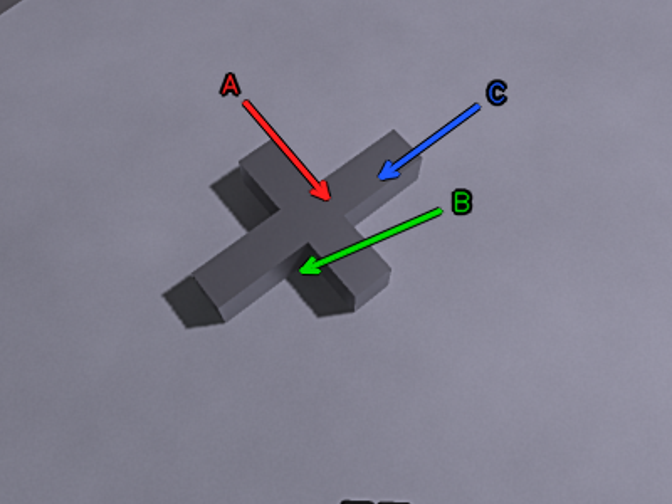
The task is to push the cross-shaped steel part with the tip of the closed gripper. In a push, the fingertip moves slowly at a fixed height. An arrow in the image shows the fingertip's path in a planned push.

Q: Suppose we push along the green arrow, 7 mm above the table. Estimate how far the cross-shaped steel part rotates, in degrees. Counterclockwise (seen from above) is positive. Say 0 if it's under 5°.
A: -40

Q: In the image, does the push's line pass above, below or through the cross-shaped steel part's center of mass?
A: Below it

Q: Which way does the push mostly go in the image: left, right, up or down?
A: left
